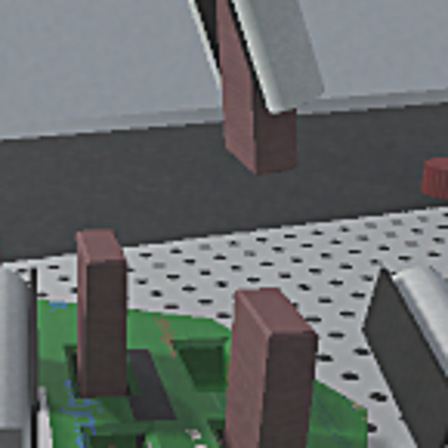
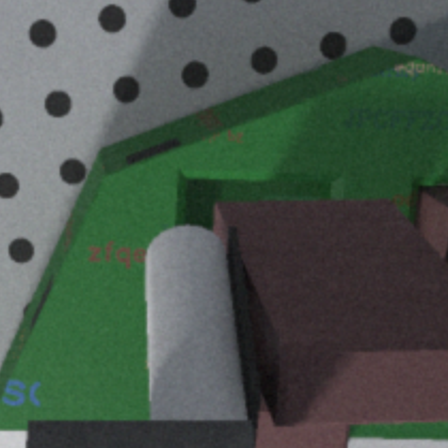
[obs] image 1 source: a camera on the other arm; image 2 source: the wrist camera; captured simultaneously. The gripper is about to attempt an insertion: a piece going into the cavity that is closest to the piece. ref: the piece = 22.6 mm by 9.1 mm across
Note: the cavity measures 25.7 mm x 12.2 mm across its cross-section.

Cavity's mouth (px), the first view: [212, 363]
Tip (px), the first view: [259, 159]
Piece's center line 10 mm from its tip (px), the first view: [257, 116]
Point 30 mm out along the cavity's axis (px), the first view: [220, 247]
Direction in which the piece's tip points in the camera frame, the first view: [0.17, 0.88, 0.45]
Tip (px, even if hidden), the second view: [298, 231]
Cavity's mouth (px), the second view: [258, 216]
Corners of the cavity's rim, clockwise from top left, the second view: [187, 179], [334, 184], [327, 251], [183, 247]
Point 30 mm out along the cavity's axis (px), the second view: [290, 259]
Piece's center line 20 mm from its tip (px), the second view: [338, 295]
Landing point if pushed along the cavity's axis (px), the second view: [243, 166]
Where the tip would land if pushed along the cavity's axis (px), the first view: [244, 355]
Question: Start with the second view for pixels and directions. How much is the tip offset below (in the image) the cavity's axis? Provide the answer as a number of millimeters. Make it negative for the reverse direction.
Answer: -8.8
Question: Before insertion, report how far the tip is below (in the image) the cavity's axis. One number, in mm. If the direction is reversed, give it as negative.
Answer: -8.8
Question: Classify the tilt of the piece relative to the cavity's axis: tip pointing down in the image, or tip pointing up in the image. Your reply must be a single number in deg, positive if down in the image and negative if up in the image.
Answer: -8
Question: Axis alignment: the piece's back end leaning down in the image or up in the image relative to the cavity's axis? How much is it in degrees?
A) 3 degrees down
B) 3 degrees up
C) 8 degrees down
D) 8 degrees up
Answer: C
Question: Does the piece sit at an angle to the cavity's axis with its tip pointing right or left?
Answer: Left
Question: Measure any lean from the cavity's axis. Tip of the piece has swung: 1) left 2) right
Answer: 1
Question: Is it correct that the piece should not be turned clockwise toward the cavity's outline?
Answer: No
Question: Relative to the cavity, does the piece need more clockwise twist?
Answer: Yes.
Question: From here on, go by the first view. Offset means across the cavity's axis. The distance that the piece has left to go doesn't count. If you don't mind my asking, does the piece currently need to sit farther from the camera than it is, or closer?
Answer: closer
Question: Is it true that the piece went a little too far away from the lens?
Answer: Yes
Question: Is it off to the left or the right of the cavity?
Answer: right
